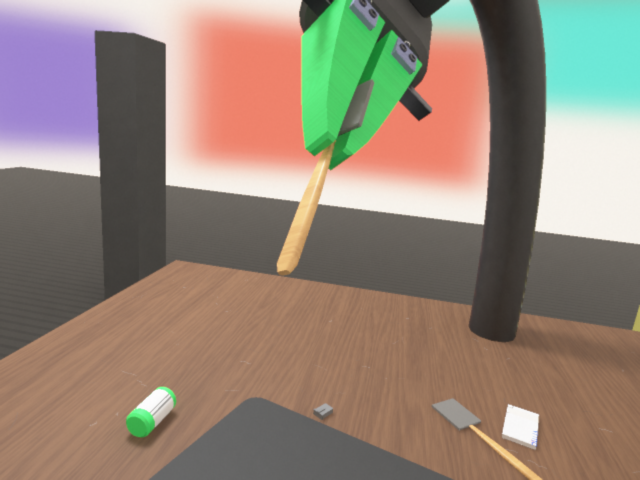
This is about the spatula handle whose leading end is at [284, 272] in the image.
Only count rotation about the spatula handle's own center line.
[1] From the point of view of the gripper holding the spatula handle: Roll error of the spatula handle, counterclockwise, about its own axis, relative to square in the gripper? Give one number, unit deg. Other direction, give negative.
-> 14
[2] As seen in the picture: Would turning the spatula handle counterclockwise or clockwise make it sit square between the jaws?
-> counterclockwise
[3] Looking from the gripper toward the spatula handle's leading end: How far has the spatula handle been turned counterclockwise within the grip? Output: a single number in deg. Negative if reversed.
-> 14
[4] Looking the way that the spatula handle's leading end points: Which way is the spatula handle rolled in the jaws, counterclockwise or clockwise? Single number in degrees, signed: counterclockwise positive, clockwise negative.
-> 14
